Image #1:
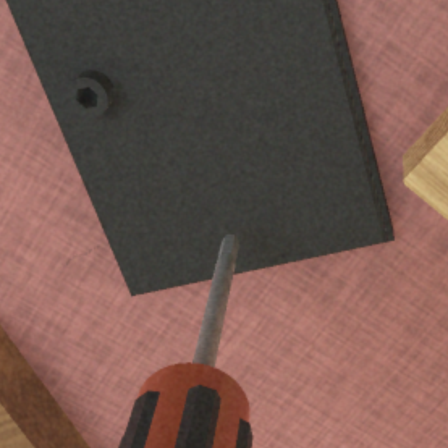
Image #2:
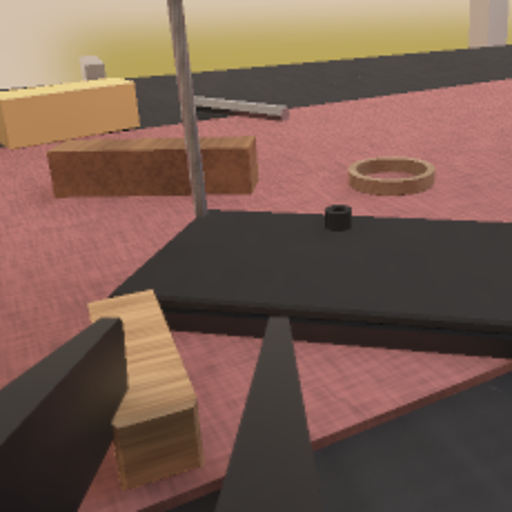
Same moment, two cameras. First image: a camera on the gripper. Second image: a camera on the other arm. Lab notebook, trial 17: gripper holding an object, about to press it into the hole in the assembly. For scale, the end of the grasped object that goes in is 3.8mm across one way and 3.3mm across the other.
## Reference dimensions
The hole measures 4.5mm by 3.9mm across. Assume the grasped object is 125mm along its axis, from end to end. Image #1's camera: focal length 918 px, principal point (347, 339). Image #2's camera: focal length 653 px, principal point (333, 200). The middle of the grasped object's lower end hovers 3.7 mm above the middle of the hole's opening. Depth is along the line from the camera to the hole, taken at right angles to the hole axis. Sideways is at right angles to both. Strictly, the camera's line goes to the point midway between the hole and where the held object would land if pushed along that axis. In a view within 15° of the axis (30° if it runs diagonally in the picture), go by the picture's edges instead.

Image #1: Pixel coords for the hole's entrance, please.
(87, 98)
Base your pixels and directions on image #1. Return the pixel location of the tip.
(231, 241)
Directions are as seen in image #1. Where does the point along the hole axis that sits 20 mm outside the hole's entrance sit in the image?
(57, 130)
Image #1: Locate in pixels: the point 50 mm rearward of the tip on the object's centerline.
(203, 365)
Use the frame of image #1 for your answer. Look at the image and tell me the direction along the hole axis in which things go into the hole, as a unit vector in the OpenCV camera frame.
[0.03, -0.52, 0.85]
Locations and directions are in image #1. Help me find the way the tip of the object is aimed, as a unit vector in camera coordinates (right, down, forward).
[-0.02, -0.51, 0.86]
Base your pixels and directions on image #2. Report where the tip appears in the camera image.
(201, 215)
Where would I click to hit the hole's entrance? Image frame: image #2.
(338, 209)
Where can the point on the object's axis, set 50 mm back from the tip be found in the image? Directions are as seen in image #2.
(179, 35)
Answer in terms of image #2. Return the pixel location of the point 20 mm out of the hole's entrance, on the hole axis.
(336, 145)
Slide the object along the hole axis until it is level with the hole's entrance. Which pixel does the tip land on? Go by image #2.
(202, 227)
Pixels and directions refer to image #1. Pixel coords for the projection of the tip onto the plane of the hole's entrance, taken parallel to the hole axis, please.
(233, 233)
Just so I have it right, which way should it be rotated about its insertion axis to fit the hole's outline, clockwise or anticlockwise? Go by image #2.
Anticlockwise
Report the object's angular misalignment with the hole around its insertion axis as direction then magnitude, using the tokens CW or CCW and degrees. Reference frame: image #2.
CW 14
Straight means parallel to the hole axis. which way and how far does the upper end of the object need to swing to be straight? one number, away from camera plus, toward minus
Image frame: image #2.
+3°
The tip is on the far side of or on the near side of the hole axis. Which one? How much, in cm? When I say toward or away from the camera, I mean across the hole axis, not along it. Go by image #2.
near side, 0.76 cm
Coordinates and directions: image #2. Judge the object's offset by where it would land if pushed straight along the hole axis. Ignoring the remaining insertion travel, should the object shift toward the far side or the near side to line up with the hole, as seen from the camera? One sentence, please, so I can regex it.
It should shift toward the far side.
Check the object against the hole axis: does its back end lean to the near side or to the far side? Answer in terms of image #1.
near side
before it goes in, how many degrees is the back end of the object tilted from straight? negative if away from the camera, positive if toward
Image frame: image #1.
+2°
